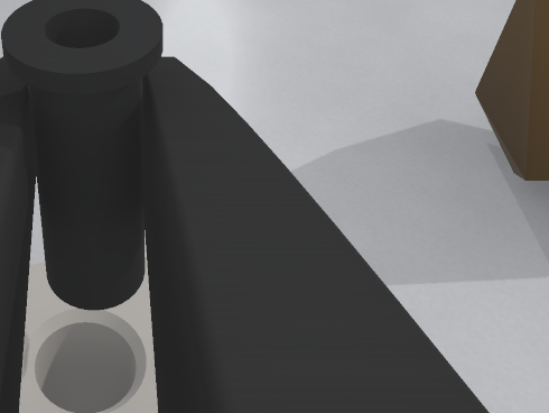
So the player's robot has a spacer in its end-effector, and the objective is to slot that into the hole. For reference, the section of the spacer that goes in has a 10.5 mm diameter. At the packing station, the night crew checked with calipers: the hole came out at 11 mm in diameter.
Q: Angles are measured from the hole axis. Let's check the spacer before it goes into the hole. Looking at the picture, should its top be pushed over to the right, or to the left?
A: Right

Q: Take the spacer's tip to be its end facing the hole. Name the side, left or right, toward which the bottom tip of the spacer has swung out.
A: right

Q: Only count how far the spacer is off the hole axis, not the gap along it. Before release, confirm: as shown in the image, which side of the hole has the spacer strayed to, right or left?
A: Right

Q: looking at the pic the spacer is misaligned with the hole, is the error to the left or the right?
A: to the right

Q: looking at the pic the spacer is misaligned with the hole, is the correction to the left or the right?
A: to the left

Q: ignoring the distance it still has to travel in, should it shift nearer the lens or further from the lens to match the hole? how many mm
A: nearer the lens, 3 mm

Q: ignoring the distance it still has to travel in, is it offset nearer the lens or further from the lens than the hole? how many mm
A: further from the lens, 3 mm

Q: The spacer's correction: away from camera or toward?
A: Toward the camera.

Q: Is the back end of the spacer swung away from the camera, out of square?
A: No
